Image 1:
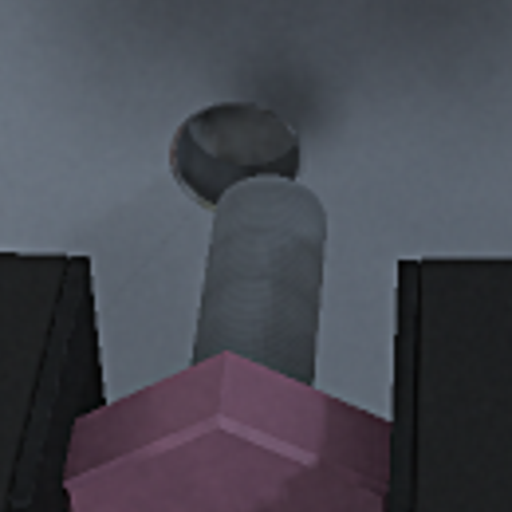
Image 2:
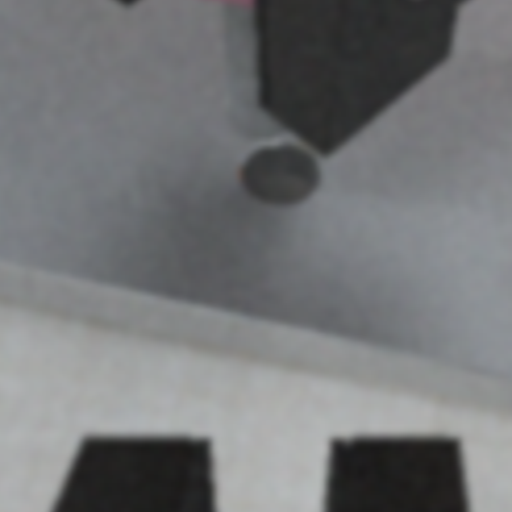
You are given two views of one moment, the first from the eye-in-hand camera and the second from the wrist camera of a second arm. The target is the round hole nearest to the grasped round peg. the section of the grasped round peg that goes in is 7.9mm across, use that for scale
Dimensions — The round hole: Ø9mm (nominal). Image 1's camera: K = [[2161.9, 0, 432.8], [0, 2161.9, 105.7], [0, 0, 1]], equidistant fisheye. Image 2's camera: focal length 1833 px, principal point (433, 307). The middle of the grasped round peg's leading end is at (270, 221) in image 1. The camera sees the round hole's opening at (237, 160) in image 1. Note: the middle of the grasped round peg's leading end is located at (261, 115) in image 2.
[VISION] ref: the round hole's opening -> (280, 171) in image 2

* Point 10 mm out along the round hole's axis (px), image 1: (224, 239)
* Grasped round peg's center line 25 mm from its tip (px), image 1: (241, 467)
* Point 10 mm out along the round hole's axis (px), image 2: (278, 116)
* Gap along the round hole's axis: 7.5 mm
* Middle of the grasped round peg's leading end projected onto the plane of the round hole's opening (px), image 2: (263, 156)
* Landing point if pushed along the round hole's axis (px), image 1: (278, 163)
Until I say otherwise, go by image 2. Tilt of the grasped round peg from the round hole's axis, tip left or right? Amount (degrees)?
Left, 2°
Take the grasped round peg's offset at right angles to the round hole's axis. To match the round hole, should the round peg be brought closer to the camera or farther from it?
Closer
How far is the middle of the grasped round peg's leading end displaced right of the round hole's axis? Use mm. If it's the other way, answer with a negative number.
-1.9
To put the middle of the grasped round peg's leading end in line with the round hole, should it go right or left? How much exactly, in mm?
Right, 1.9 mm
